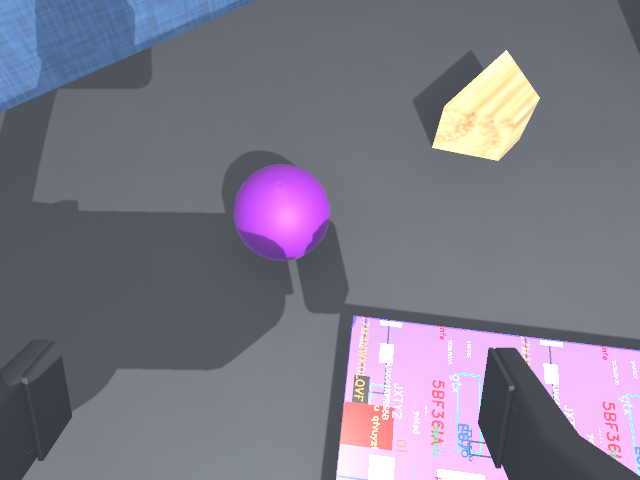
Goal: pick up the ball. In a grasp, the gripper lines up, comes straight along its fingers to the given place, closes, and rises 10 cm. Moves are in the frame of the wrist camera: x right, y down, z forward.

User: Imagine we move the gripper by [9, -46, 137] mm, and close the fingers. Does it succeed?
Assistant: Yes.
